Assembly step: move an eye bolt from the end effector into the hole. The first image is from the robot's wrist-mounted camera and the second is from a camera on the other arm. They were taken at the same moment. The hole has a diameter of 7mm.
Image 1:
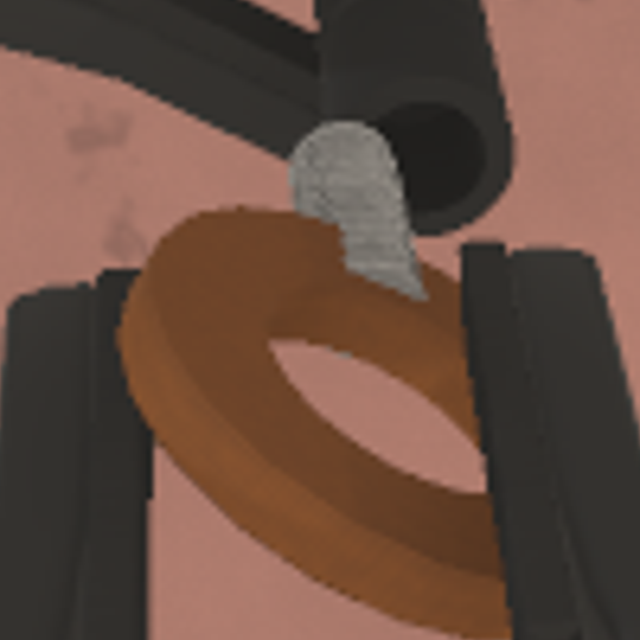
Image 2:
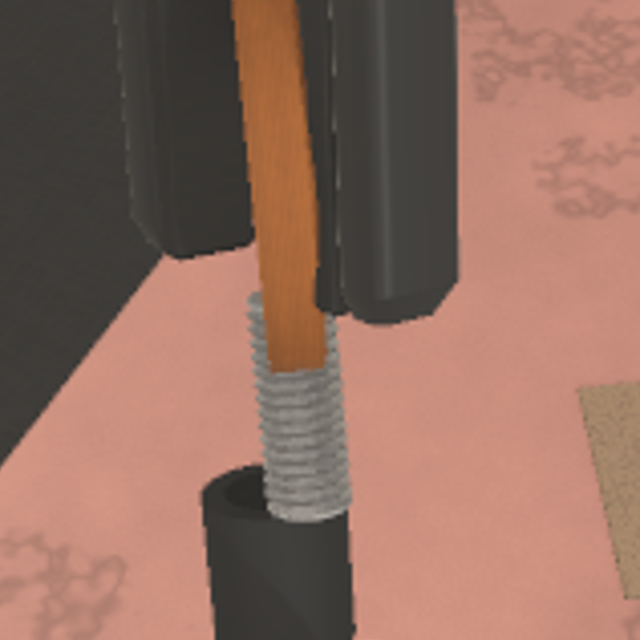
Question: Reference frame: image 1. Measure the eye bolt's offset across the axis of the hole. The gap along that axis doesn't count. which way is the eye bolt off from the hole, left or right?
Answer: left
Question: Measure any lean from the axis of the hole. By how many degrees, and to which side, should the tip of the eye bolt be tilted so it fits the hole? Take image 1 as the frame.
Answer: 2° to the right
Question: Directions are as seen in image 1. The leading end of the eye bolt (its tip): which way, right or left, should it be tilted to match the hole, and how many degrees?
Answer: Right, 2°
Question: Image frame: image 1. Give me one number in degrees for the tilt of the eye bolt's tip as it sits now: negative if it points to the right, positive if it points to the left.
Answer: +2°
